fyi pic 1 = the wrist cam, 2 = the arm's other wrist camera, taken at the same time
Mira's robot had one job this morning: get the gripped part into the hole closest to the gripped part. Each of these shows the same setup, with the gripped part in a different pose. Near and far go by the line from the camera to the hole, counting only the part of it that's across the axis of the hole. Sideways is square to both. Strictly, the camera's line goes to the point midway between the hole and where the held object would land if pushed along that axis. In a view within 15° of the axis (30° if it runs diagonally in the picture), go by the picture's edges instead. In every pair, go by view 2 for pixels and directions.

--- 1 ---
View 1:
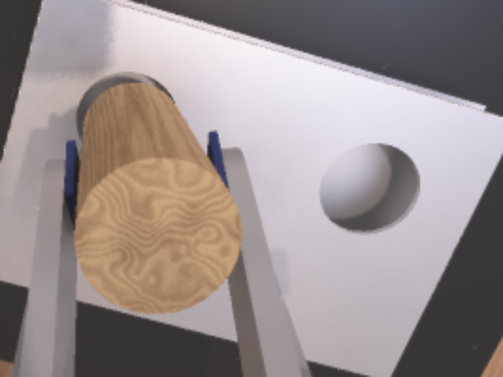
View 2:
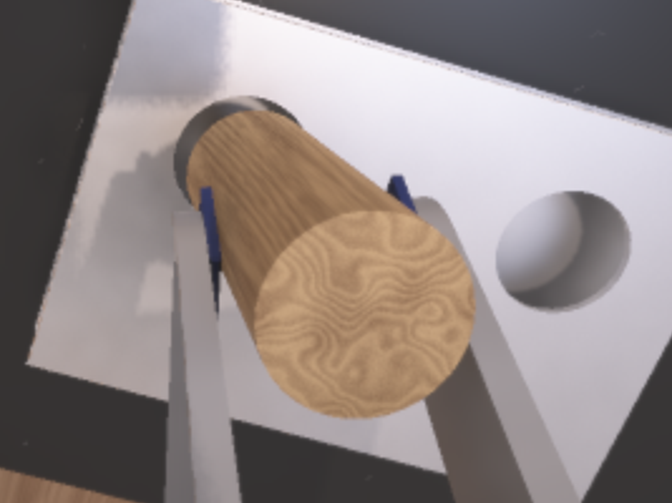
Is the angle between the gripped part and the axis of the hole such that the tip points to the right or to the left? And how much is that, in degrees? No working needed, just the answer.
4.9° left

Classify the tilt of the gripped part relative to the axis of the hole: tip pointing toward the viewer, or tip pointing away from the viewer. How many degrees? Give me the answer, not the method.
2.2° away

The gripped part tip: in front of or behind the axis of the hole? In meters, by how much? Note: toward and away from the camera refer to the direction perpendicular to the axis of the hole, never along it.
0.0020 m behind

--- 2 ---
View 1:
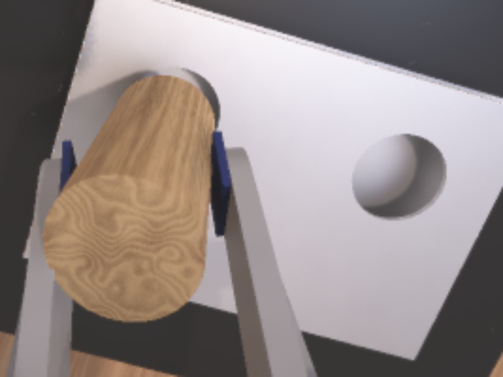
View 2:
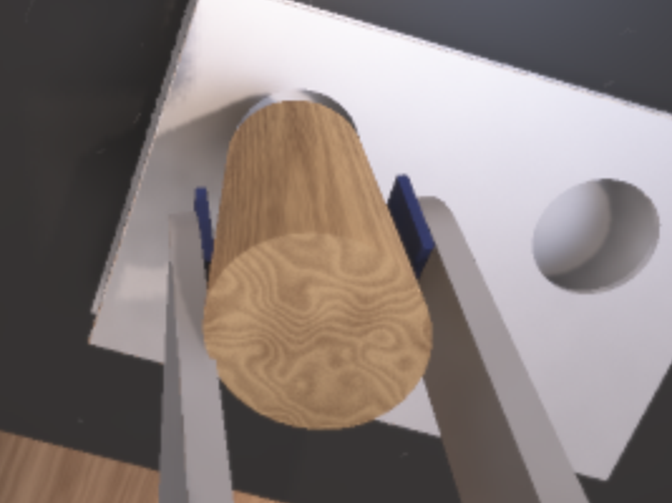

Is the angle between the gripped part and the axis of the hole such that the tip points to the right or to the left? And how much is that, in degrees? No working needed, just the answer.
10.3° right

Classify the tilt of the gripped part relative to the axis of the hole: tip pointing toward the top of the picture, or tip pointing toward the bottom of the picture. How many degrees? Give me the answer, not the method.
0.8° up

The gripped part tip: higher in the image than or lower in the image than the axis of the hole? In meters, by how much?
0.0024 m higher

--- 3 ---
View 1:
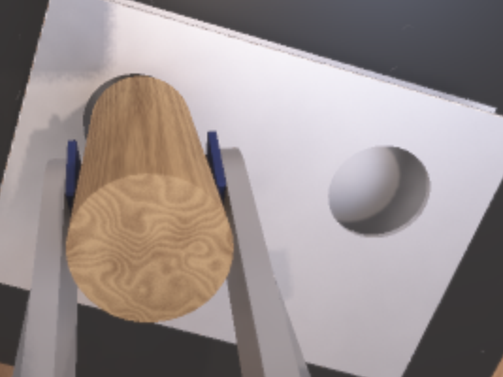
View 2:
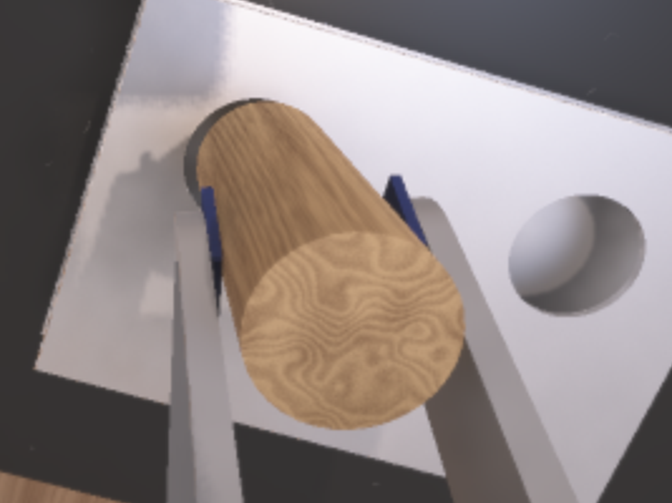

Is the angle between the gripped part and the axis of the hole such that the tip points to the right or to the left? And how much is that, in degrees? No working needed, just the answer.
0.0°

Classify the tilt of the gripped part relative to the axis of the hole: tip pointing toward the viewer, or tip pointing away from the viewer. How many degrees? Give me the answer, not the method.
0.0°

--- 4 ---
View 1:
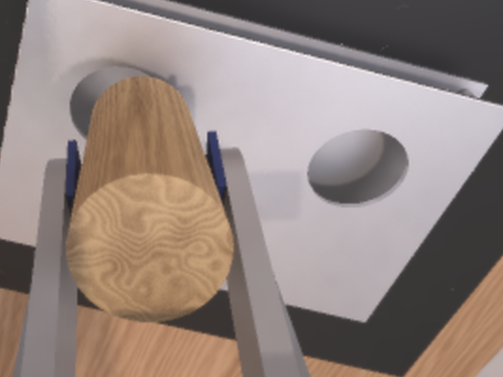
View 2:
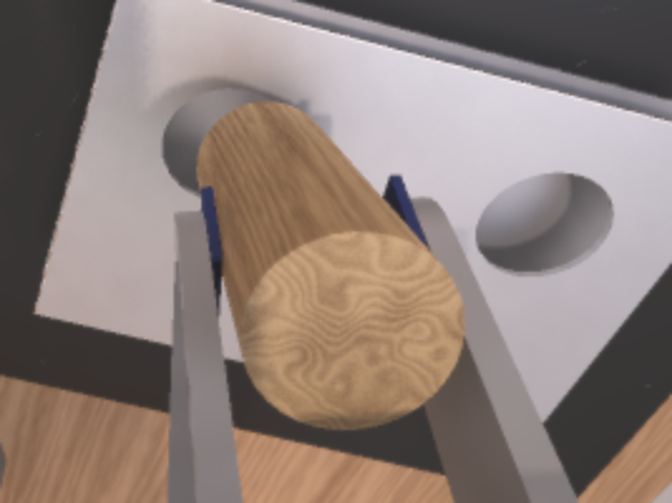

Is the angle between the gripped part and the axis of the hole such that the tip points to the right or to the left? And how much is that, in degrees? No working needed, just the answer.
5.5° left

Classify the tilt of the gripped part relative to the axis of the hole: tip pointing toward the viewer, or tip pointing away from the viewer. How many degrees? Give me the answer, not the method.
12.2° away
